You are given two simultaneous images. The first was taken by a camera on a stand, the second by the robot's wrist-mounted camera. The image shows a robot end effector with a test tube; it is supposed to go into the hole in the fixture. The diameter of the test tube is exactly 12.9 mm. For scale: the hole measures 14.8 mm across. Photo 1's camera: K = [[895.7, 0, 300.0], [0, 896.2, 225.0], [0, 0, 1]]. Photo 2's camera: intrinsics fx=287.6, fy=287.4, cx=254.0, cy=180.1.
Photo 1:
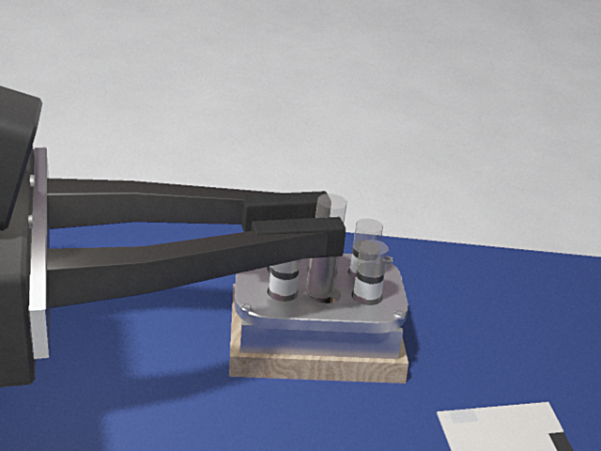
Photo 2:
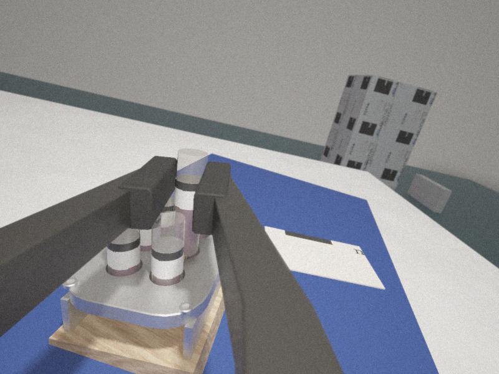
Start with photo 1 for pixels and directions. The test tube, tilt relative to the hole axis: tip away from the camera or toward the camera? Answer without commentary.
Away

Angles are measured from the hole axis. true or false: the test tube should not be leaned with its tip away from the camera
true

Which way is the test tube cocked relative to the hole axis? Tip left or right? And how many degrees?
Left, 1°

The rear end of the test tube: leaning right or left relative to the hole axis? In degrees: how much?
Right, 1°

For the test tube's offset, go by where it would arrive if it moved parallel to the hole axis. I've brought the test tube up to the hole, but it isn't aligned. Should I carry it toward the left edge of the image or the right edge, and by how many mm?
The right edge, 2.7 mm

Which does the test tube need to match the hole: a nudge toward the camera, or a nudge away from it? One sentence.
It needs a nudge away from the camera.
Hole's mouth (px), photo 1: [325, 294]
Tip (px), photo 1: [319, 291]
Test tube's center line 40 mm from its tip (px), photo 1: [330, 218]
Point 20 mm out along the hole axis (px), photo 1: [329, 257]
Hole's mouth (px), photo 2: [184, 250]
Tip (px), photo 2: [184, 250]
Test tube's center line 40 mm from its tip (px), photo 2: [191, 171]
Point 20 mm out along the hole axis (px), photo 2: [186, 213]
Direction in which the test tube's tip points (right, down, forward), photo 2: [-0.15, 0.94, 0.30]
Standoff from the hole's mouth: 1.8 mm
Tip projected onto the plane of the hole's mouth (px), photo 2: [184, 253]
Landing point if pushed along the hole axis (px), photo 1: [319, 294]

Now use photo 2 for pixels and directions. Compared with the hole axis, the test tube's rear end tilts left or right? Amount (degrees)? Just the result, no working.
Right, 2°

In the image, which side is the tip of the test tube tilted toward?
Left
